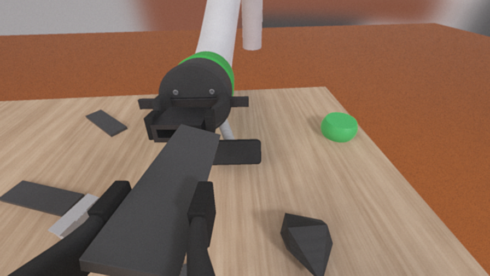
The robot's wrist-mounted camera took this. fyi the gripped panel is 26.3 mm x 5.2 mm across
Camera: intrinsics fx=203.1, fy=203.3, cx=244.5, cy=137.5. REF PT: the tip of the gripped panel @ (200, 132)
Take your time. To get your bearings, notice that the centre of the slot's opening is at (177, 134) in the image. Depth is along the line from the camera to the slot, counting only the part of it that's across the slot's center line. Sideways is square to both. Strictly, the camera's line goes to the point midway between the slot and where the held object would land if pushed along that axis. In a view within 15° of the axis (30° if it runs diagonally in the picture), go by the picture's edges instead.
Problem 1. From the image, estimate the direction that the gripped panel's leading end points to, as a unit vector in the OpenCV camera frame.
[0.03, -0.46, 0.89]
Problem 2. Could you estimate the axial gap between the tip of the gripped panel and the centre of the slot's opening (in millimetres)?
4.1 mm
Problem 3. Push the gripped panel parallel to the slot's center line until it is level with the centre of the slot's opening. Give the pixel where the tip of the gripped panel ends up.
(201, 130)
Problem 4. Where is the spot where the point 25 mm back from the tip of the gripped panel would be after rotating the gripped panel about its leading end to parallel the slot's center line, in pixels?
(190, 152)
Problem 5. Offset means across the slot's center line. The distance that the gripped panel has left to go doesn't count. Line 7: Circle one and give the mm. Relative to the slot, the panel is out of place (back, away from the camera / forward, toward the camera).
Forward, toward the camera, 12.6 mm
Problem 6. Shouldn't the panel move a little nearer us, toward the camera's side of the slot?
No
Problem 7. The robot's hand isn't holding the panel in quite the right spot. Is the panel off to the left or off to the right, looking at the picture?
It's off to the right.
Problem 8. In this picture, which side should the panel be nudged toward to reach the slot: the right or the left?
It should be nudged toward the left.
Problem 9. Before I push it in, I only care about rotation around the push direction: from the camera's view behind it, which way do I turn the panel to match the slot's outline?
Counterclockwise
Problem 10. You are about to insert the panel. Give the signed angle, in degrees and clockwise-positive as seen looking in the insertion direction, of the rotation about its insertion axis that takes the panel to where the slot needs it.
-17°
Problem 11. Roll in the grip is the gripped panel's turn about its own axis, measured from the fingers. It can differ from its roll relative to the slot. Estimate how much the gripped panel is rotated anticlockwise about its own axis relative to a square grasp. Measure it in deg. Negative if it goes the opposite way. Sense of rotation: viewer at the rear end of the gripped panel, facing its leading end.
-17
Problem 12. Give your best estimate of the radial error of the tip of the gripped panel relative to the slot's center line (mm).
17.7 mm
